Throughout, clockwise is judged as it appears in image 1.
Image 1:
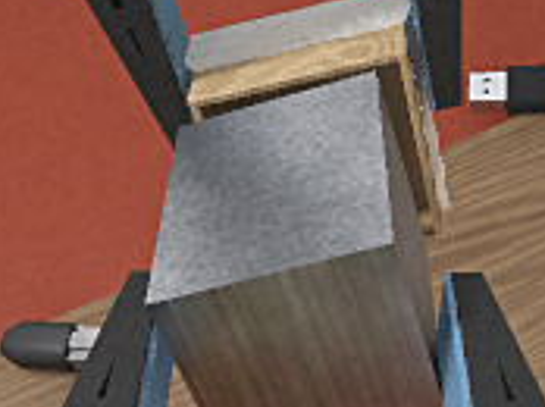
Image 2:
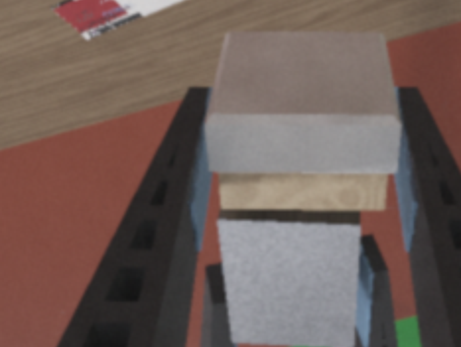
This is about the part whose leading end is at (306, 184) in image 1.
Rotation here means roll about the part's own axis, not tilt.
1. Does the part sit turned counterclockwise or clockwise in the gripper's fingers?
Counterclockwise
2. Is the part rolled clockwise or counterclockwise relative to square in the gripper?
Counterclockwise
